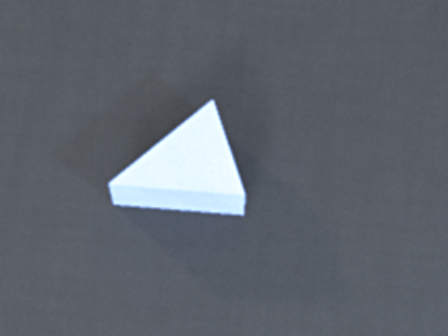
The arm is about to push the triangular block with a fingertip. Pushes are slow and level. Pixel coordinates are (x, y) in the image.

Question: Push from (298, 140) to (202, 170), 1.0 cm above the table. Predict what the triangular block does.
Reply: It slides along with almost no turn.
